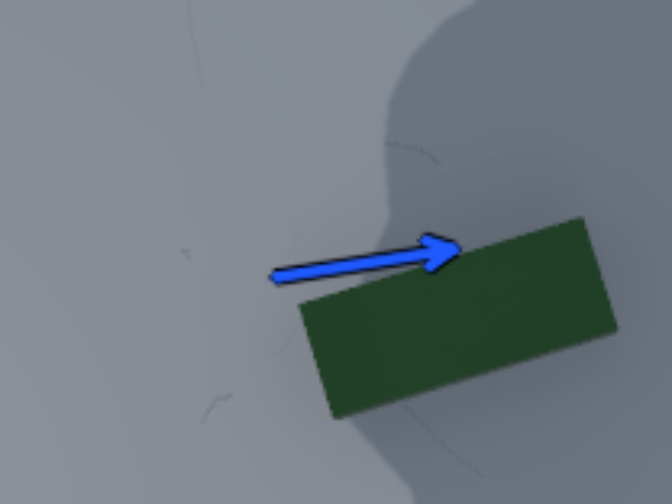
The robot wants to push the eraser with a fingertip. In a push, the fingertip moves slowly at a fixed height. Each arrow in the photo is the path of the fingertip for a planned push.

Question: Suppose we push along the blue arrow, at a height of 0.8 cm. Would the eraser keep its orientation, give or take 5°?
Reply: Yes.
